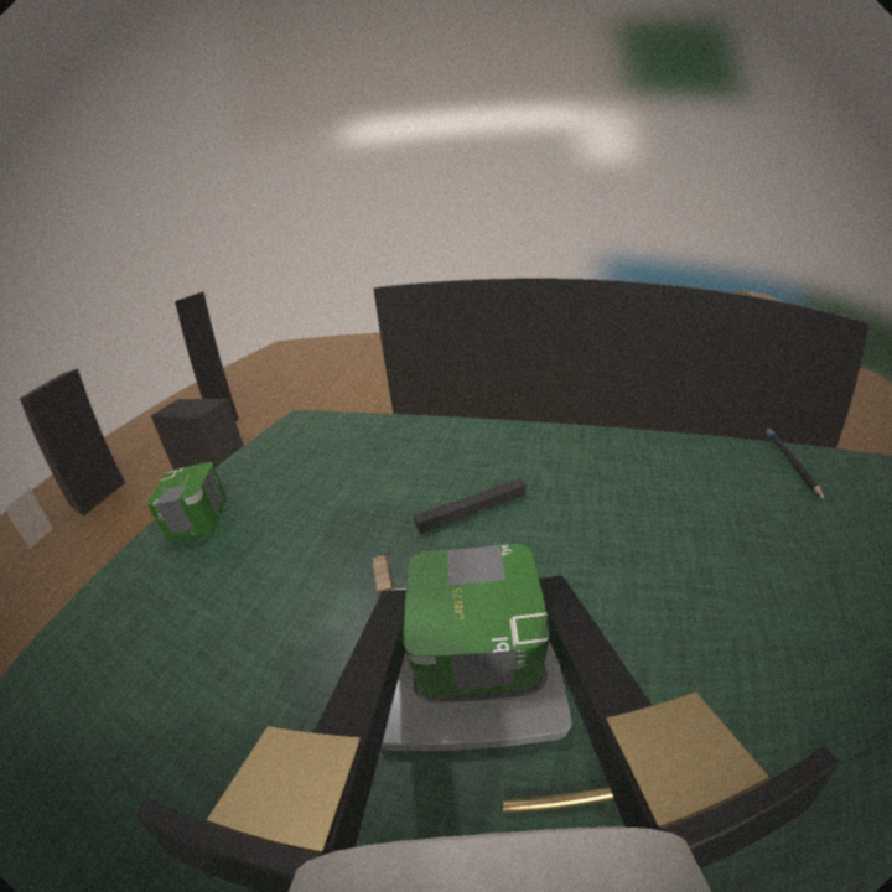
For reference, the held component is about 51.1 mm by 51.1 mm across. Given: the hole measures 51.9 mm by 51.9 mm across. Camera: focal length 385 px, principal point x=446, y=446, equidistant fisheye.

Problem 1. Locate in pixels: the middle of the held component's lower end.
x=476, y=641
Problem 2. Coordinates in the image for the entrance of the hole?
x=477, y=644
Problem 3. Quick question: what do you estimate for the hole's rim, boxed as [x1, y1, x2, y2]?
[417, 594, 545, 699]
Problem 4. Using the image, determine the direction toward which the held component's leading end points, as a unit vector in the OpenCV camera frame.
[0.10, 0.87, 0.49]
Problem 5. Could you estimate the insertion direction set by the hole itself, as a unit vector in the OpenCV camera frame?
[0.10, 0.87, 0.49]
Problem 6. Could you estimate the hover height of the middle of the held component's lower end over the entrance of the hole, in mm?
2.8
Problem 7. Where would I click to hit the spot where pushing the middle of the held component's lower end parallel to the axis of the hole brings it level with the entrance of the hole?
x=477, y=644
